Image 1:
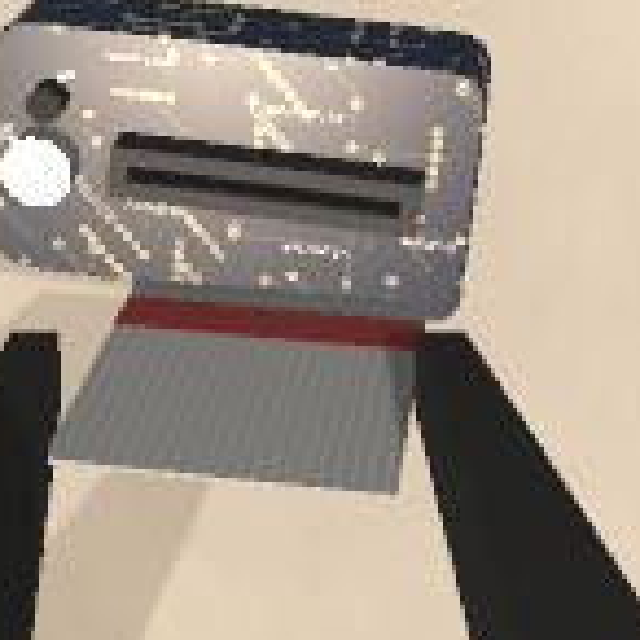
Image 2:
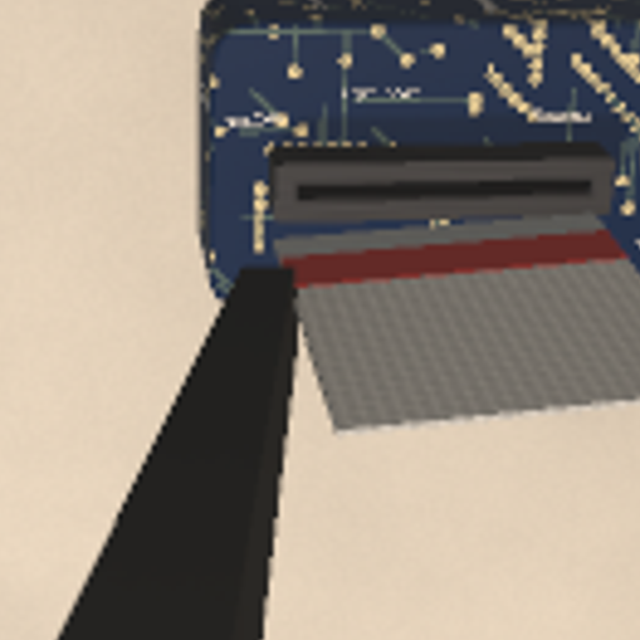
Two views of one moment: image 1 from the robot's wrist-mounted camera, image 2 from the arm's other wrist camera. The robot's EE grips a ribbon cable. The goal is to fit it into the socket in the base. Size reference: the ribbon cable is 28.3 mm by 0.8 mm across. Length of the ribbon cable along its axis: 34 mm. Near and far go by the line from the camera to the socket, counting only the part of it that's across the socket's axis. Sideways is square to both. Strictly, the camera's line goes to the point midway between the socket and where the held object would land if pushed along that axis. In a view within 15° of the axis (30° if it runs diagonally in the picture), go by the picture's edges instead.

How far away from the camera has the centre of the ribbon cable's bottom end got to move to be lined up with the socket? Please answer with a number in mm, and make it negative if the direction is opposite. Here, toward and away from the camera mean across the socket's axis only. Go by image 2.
5
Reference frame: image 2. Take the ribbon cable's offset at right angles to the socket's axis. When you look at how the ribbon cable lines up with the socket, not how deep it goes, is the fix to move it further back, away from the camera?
Yes
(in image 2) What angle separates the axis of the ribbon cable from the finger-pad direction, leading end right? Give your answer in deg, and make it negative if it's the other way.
-11.7
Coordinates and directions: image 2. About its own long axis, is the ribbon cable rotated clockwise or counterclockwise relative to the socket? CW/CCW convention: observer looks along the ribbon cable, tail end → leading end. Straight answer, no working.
Counterclockwise
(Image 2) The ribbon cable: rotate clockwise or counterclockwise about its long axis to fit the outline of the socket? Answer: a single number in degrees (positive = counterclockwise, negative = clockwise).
-3.4
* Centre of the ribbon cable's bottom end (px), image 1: [281, 294]
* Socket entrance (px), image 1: [261, 191]
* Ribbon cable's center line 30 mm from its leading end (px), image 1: [225, 453]
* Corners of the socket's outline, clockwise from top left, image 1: [128, 168], [398, 204], [397, 216], [128, 180]
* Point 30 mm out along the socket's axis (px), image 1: [208, 316]
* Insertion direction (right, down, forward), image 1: [0.20, -0.43, 0.88]
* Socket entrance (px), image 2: [447, 190]
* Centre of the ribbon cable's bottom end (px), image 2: [436, 230]
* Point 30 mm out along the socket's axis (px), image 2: [525, 322]
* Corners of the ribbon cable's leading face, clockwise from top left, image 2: [278, 238], [590, 213], [589, 222], [278, 247]
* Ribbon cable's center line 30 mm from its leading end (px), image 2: [522, 387]
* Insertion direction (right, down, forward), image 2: [-0.20, -0.38, 0.90]
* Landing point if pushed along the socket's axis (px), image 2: [399, 161]
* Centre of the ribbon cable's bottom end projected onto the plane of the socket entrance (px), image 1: [305, 224]
